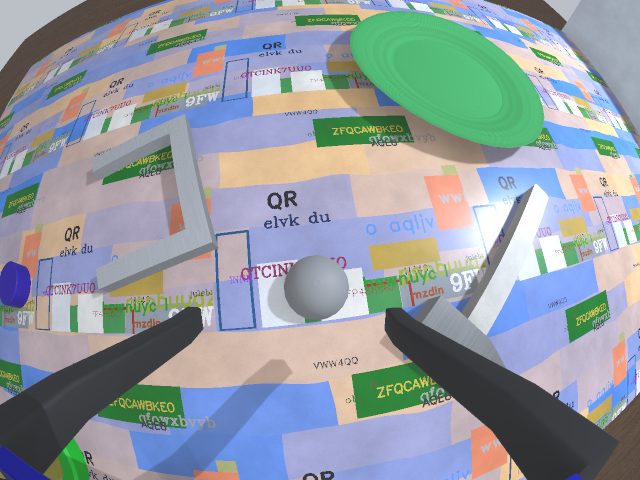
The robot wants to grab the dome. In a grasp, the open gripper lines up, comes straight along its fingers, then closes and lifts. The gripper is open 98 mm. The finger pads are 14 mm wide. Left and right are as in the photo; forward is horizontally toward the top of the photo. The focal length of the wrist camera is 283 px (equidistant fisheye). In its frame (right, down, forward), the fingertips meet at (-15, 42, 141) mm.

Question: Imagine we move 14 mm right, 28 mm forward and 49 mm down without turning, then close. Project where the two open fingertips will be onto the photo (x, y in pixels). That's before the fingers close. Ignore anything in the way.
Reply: (247, 283) and (384, 282)

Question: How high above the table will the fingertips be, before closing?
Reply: 9 mm

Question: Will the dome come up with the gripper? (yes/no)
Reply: yes
